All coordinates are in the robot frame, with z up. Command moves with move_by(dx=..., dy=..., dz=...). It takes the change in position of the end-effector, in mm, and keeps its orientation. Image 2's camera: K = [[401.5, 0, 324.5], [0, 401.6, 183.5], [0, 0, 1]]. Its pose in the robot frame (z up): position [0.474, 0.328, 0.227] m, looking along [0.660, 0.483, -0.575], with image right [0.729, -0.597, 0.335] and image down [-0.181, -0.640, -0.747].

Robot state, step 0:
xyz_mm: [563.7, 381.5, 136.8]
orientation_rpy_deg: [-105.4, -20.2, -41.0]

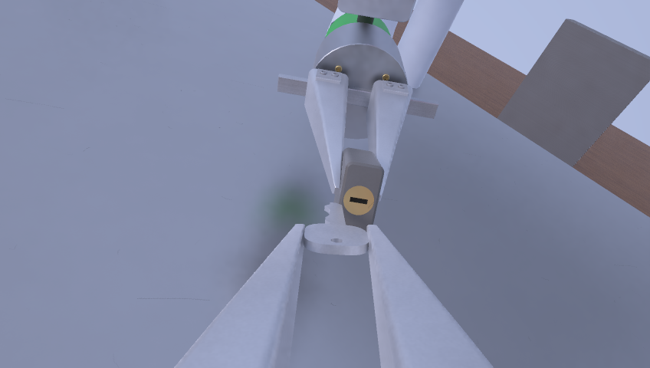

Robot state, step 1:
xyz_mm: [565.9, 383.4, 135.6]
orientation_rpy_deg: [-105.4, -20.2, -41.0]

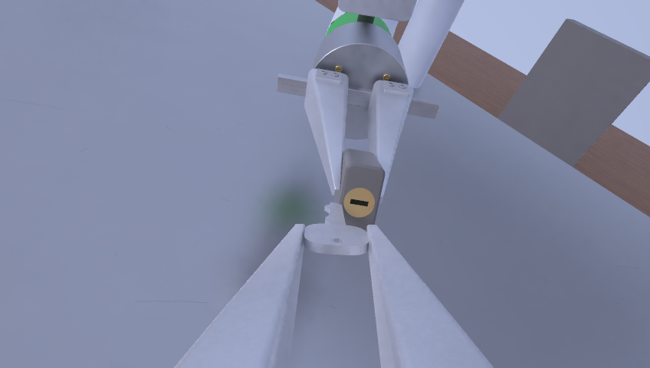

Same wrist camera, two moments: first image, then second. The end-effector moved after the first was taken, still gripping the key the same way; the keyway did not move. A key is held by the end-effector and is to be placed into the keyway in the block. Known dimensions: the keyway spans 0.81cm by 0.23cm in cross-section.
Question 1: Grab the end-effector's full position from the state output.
[565.9, 383.4, 135.6]
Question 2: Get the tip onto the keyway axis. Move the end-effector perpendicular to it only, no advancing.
move_by(dx=8.6, dy=-7.0, dz=4.4)
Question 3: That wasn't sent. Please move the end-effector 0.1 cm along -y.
move_by(dx=0.0, dy=-1.0, dz=0.0)
